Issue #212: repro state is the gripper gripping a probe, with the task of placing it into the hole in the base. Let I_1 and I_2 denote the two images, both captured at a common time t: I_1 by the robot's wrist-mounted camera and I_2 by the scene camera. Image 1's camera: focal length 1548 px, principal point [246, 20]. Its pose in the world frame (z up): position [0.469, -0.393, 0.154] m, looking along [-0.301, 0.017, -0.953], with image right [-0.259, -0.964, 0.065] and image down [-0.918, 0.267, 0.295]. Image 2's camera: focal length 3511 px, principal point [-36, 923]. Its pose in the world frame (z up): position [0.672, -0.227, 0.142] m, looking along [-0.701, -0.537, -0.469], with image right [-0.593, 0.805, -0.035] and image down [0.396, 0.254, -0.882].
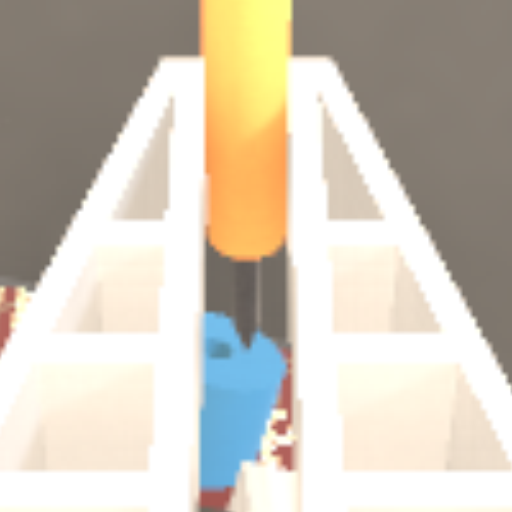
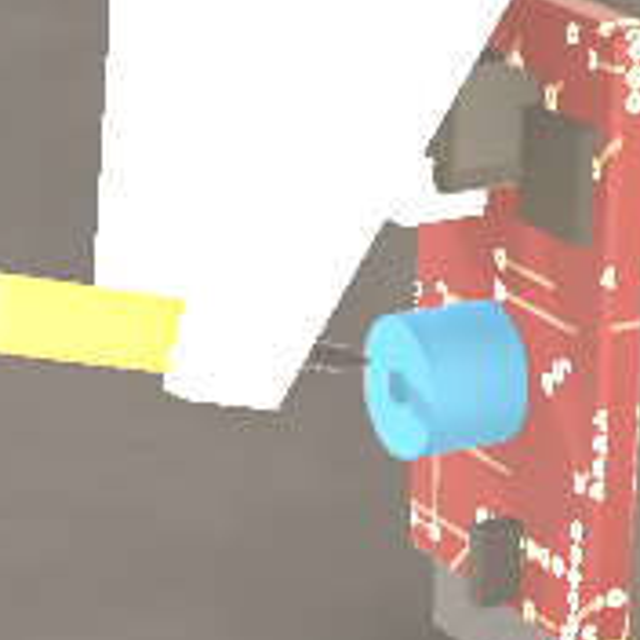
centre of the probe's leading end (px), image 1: [246, 349]
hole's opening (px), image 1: [213, 348]
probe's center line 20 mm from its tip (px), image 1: [246, 177]
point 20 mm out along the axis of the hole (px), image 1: [278, 143]
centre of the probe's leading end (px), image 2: [370, 361]
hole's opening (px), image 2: [397, 387]
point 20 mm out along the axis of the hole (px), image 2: [201, 423]
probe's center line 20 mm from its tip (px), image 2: [220, 342]
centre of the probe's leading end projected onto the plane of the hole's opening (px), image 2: [385, 359]
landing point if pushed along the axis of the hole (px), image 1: [241, 365]
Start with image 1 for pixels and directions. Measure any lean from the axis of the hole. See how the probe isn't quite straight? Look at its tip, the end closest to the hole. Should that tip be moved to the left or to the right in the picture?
Left
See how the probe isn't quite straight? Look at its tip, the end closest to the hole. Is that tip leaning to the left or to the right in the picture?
Right
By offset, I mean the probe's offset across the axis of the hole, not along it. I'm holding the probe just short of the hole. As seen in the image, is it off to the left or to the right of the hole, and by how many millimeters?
To the right, 2.8 mm
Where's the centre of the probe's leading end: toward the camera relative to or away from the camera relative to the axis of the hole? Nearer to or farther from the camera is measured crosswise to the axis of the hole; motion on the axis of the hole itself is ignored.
toward
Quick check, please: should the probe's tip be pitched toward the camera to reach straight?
Yes
